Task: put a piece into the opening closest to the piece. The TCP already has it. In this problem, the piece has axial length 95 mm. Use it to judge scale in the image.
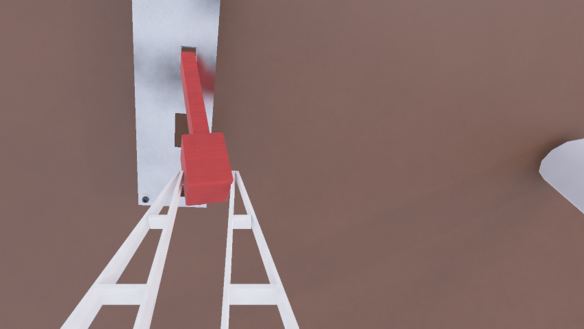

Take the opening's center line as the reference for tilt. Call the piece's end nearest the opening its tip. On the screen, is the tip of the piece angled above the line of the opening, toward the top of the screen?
Yes
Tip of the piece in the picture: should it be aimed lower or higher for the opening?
lower
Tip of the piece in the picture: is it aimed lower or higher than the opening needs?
higher
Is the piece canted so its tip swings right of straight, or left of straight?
Left
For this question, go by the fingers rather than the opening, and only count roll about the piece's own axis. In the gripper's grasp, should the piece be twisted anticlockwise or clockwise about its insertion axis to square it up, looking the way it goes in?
Anticlockwise
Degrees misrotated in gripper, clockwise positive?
+11.5°
